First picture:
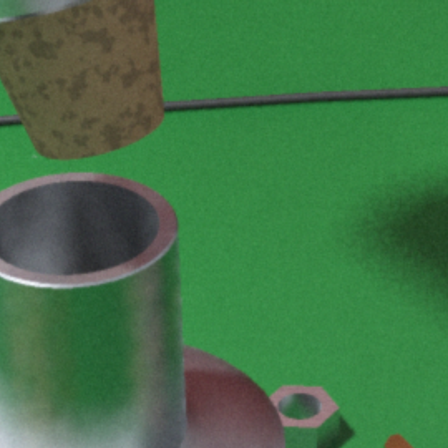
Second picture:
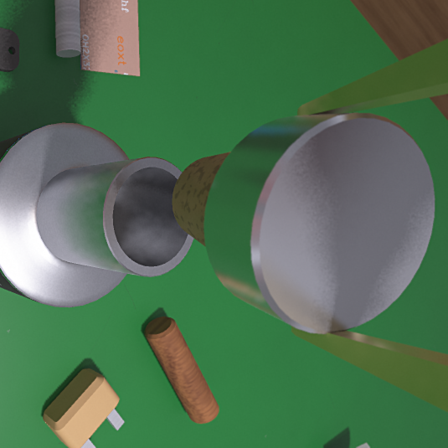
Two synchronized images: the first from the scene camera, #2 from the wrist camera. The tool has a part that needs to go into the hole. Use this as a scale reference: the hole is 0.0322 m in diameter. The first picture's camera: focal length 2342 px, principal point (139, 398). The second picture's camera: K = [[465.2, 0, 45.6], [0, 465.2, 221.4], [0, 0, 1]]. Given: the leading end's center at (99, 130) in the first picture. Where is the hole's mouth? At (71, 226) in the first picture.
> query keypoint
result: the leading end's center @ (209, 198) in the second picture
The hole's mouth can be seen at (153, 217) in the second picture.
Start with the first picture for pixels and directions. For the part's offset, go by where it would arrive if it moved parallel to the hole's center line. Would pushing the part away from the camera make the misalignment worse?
No
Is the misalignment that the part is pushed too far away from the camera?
No
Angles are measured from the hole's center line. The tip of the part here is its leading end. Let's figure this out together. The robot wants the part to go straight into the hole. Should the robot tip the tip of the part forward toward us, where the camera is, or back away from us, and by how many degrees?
Back away from us, 10 degrees.
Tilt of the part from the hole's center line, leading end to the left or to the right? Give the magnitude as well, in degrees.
right, 12 degrees
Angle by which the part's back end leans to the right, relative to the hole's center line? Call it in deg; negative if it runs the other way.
-12
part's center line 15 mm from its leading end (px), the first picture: (77, 52)
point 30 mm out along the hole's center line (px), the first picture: (61, 81)
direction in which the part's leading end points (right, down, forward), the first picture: [0.25, 0.86, 0.45]
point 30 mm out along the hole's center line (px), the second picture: (228, 218)
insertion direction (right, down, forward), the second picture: [-0.46, -0.02, 0.89]
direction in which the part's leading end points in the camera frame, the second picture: [-0.26, -0.18, 0.95]
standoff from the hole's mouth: 20.5 mm
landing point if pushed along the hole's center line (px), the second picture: (160, 199)
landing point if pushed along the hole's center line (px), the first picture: (106, 228)
